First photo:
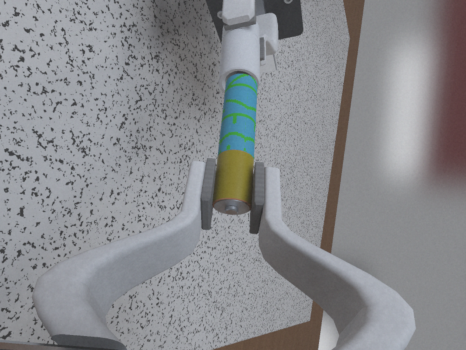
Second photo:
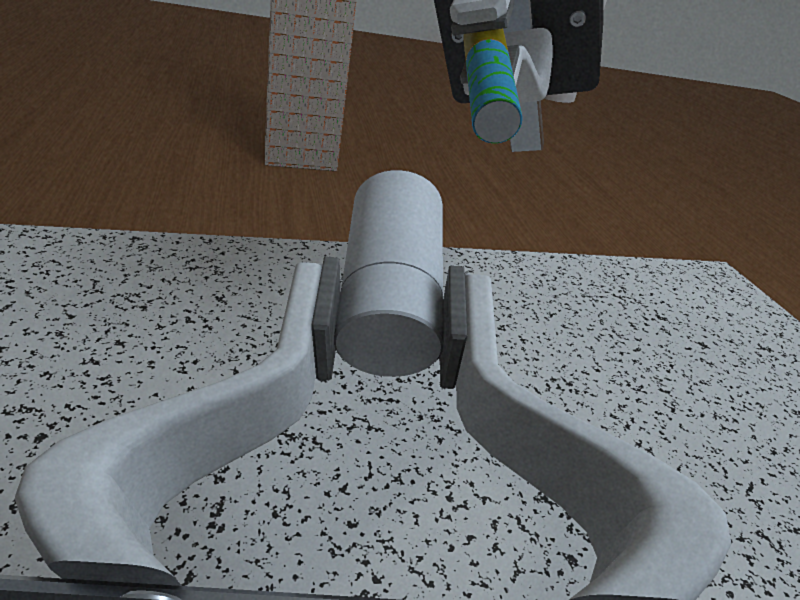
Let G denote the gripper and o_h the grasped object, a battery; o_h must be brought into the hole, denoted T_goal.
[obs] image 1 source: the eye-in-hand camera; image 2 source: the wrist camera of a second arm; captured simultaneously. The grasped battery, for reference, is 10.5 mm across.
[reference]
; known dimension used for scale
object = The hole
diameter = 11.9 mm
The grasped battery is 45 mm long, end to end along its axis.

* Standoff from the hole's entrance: 21.3 mm
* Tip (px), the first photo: (241, 84)
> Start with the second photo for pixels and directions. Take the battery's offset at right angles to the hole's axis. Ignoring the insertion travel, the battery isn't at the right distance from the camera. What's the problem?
It's too close to the camera.
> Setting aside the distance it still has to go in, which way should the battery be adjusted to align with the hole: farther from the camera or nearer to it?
Farther
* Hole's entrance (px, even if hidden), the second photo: (398, 205)
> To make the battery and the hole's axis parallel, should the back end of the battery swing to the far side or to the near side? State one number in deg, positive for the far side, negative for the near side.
-2
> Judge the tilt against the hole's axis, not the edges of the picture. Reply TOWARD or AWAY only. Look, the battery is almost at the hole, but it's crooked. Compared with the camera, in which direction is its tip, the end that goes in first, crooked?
TOWARD
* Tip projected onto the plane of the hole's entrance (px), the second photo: (505, 185)
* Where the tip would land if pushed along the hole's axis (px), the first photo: (243, 41)
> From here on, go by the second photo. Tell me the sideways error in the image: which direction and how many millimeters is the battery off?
Right, 20.2 mm
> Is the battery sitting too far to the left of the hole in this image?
No
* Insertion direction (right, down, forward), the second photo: [-0.04, 0.75, -0.66]
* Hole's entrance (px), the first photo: (239, 84)
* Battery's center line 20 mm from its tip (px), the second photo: (490, 78)
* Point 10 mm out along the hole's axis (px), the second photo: (400, 174)
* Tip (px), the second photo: (497, 122)
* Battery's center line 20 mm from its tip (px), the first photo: (237, 134)
